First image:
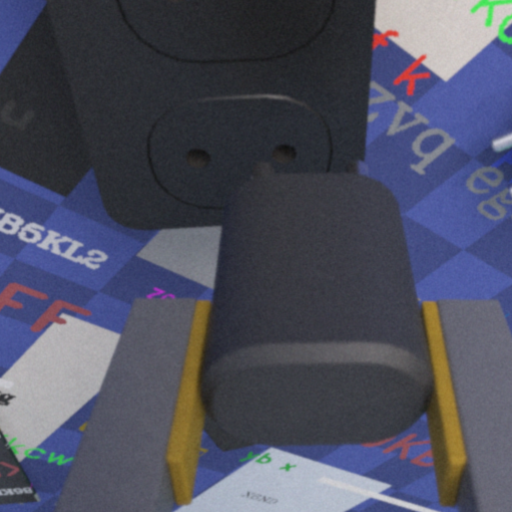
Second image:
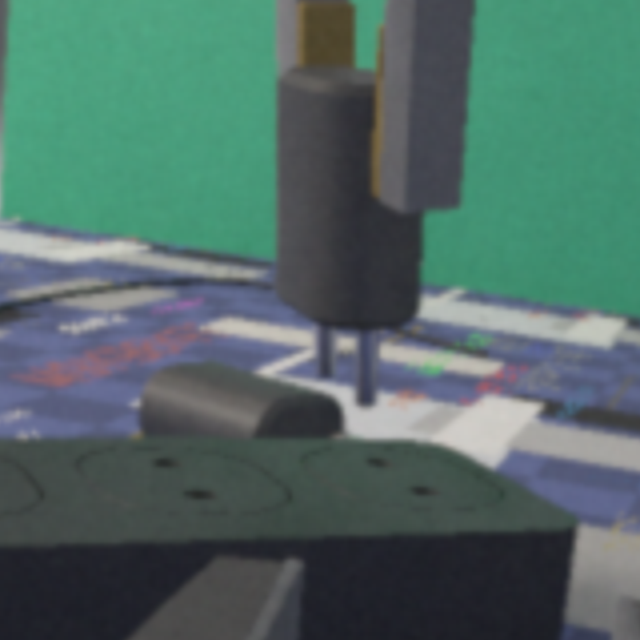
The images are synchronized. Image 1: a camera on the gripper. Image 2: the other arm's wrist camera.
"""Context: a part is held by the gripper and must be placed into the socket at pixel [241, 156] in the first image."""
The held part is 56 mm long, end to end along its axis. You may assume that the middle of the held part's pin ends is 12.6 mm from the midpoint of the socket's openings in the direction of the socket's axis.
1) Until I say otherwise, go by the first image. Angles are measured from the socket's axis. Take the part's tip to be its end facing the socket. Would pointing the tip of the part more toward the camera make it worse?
No
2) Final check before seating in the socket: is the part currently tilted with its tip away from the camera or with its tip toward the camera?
It is tilted with its tip 7° away from the camera.
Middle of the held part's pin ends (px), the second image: (344, 390)
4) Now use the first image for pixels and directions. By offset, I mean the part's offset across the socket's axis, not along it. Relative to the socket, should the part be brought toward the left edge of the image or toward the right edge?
It should be brought toward the left edge.
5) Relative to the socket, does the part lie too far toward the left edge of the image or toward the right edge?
It lies too far toward the right edge.
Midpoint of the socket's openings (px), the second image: (401, 476)
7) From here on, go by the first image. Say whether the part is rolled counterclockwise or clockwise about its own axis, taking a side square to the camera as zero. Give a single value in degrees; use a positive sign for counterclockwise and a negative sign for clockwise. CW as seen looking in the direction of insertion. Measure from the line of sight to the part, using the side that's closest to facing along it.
-1
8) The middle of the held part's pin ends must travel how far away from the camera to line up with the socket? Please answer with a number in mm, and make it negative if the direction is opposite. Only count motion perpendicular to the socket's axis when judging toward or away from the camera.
+6
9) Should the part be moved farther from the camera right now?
Yes
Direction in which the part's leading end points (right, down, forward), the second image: [-0.06, 0.94, 0.34]
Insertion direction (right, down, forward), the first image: [-0.08, -0.67, 0.73]
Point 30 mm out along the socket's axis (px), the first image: (243, 259)
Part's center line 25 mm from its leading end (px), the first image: (312, 251)
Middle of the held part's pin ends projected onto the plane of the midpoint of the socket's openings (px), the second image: (337, 456)
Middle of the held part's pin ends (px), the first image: (309, 168)
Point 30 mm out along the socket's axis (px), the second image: (420, 312)
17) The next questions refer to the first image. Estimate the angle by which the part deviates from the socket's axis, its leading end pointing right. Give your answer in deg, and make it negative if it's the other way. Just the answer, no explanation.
+4
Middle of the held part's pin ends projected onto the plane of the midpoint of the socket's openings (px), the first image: (305, 129)
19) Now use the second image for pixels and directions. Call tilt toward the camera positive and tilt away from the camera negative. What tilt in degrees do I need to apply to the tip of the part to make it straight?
+6°
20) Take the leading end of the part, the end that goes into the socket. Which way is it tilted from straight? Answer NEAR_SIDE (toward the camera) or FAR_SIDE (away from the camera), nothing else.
FAR_SIDE
